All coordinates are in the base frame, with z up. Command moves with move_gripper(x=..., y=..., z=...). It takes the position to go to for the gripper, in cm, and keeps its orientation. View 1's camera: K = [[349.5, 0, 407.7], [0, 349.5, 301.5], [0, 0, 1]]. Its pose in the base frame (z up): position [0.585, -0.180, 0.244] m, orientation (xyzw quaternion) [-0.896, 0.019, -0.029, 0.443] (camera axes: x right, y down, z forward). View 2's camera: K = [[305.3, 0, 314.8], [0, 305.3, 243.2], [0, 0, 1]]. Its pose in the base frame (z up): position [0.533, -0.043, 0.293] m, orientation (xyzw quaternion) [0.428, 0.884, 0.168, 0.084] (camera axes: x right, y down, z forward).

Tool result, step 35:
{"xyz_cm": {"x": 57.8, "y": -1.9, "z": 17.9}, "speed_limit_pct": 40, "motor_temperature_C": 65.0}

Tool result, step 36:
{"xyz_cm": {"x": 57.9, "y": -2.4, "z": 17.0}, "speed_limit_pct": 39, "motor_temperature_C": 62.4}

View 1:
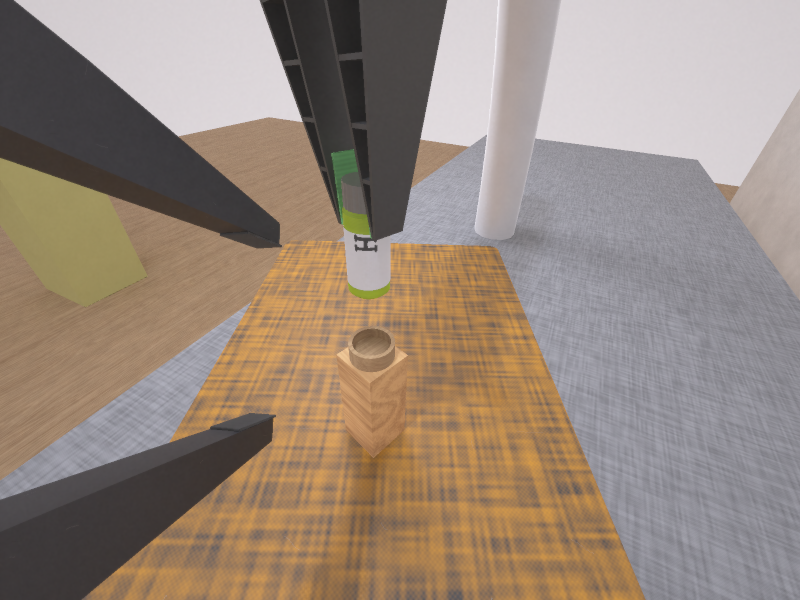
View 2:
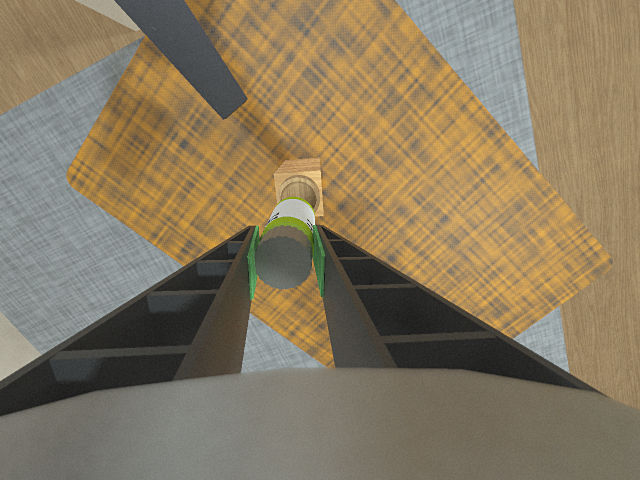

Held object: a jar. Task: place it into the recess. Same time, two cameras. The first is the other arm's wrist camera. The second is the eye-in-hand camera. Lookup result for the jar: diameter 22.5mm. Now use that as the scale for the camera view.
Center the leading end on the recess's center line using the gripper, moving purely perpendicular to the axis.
move_gripper(x=57.9, y=-2.4, z=17.0)
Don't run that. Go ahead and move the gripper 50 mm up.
move_gripper(x=57.9, y=-2.4, z=22.0)
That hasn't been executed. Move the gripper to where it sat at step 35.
move_gripper(x=57.8, y=-1.9, z=17.9)
